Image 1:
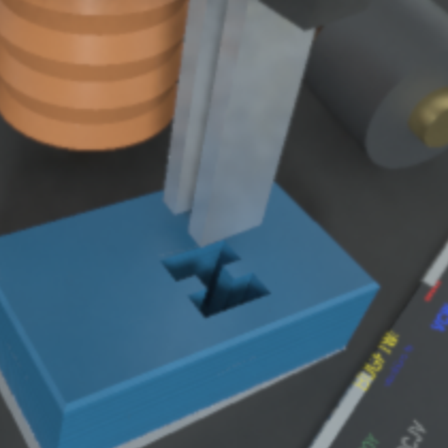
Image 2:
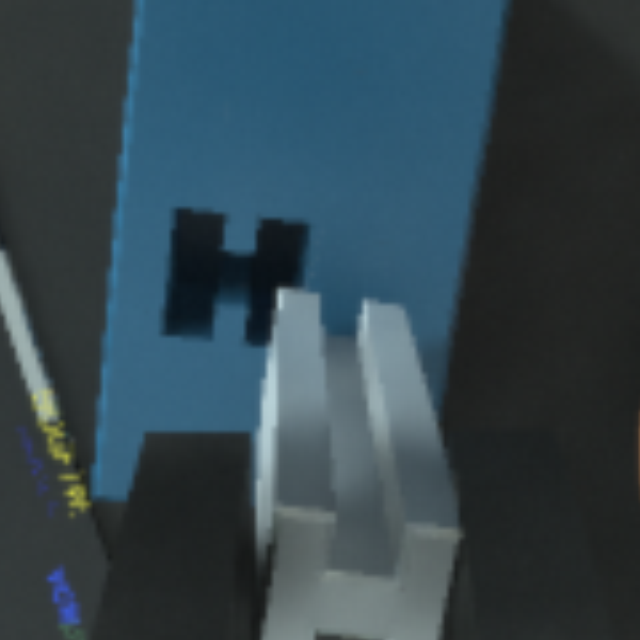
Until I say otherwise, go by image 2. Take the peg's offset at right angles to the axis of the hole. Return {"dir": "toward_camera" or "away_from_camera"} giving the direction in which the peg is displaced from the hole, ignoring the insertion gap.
{"dir": "away_from_camera"}
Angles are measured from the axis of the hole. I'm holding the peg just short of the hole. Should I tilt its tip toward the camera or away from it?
Toward the camera.
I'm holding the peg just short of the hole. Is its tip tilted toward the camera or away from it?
Away from the camera.
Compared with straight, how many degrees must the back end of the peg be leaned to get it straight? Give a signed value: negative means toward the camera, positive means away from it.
+6°
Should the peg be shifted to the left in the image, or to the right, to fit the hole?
It should be shifted to the left.
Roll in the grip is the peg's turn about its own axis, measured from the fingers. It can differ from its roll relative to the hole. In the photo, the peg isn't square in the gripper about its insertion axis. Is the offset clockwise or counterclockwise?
Clockwise
